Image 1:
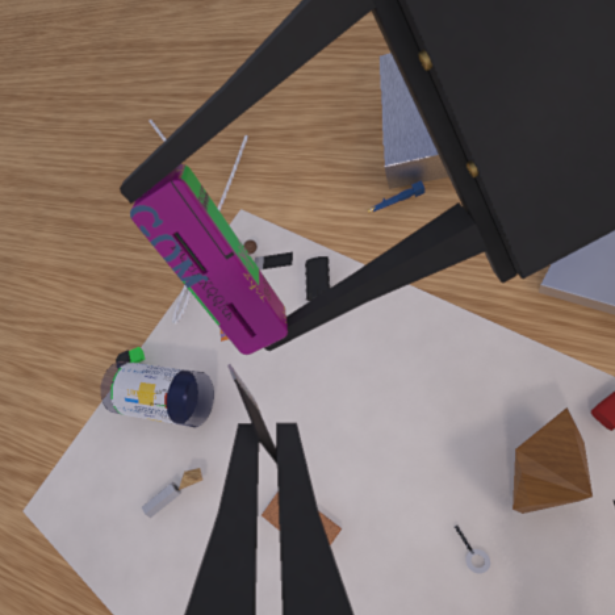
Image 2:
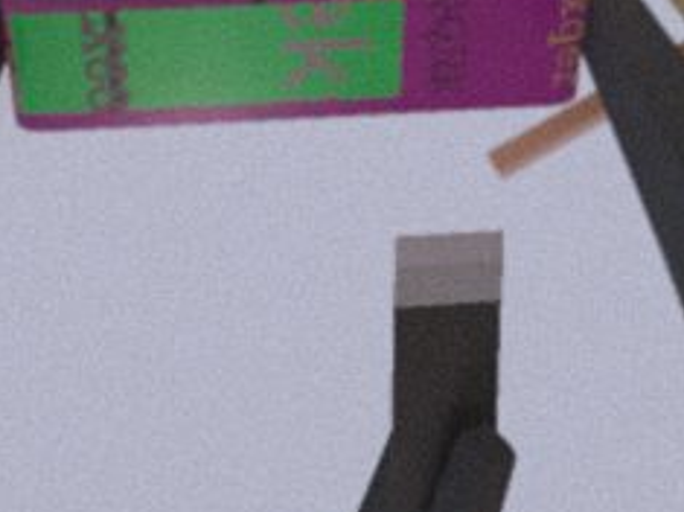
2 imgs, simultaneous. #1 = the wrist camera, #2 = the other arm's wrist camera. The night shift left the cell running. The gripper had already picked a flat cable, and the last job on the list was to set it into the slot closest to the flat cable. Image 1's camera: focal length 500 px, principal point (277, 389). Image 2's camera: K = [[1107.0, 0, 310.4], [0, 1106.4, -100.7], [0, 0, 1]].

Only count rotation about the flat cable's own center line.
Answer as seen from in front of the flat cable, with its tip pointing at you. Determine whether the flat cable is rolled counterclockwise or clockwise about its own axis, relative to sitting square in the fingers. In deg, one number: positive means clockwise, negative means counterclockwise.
+28.6

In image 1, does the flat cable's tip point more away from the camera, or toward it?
Away

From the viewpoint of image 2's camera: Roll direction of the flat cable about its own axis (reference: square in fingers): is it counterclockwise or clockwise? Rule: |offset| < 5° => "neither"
Clockwise

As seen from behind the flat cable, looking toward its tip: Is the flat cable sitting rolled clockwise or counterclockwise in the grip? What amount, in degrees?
28.6° counterclockwise
